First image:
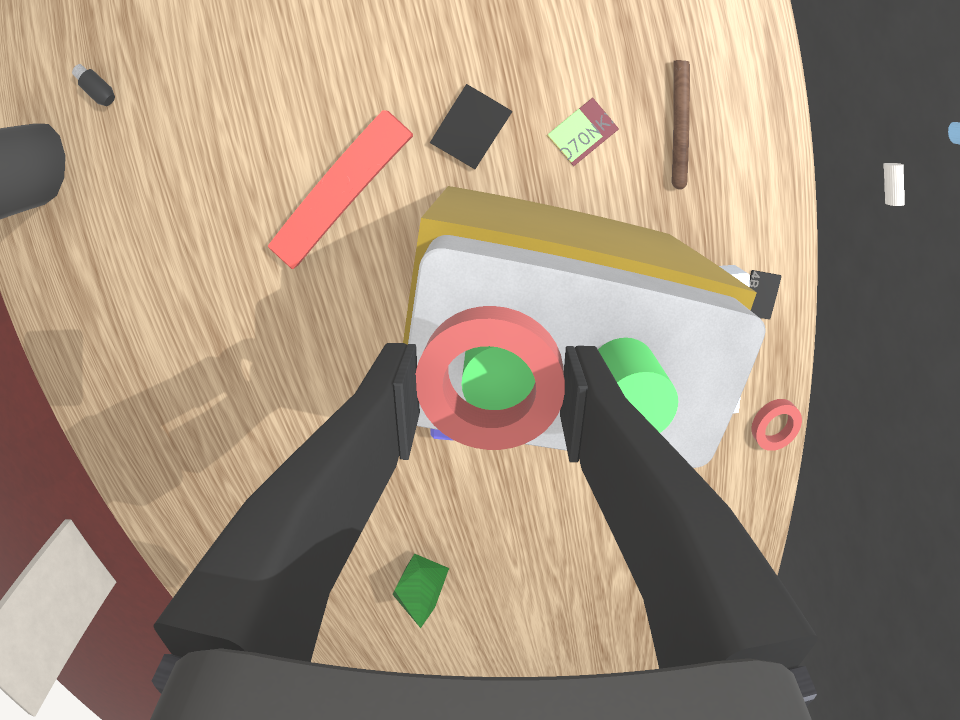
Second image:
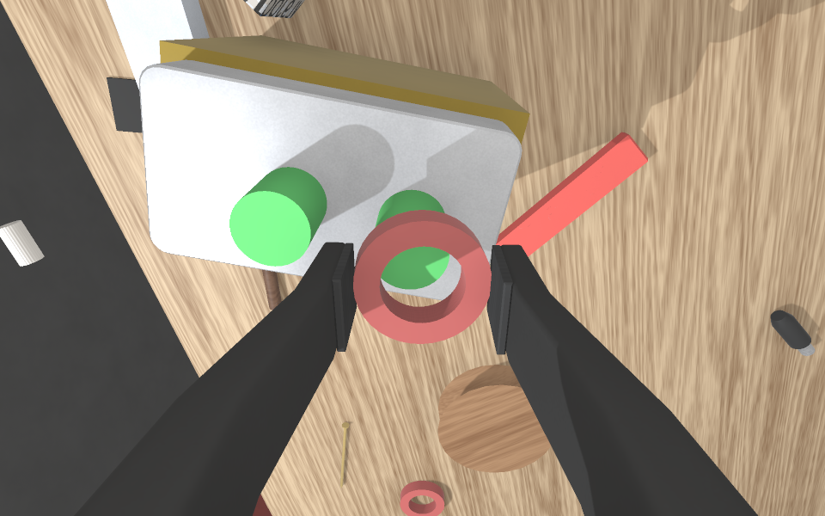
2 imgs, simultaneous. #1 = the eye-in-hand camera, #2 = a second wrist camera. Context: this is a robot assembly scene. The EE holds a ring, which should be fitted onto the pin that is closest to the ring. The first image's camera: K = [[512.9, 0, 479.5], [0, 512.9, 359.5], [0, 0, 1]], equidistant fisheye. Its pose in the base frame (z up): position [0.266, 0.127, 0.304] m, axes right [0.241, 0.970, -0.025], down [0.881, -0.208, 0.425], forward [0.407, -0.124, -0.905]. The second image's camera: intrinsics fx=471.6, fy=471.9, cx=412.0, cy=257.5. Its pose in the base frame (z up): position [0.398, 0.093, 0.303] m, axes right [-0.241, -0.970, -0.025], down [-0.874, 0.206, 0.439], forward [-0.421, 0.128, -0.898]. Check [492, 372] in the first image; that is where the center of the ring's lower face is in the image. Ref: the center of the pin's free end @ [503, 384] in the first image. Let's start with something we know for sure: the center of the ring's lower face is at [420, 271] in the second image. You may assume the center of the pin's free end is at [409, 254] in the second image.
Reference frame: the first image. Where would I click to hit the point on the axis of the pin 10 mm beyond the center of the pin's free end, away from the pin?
[504, 401]

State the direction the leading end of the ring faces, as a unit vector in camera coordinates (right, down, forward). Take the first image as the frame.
[0.10, -0.44, 0.89]

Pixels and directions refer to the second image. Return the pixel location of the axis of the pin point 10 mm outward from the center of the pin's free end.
[408, 269]

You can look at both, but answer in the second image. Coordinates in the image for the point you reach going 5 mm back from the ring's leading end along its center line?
[421, 278]

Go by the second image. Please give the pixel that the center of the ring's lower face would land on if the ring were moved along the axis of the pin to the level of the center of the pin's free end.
[420, 268]

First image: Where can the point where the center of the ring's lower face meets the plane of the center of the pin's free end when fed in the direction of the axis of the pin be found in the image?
[492, 369]

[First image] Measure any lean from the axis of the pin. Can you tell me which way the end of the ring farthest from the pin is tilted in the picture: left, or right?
Left

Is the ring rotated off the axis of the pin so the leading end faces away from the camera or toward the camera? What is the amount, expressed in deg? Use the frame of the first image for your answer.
Toward, 1°

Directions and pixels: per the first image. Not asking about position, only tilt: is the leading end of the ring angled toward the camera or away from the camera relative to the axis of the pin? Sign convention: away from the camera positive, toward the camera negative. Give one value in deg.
-1

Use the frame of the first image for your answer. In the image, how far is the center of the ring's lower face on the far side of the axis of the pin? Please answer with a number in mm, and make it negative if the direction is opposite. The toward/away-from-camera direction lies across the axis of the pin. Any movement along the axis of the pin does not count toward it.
-5

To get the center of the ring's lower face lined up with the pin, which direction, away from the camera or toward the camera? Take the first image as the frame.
Away

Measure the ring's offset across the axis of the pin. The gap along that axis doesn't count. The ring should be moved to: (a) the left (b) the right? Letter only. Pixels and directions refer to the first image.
b

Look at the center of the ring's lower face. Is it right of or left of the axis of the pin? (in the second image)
Right
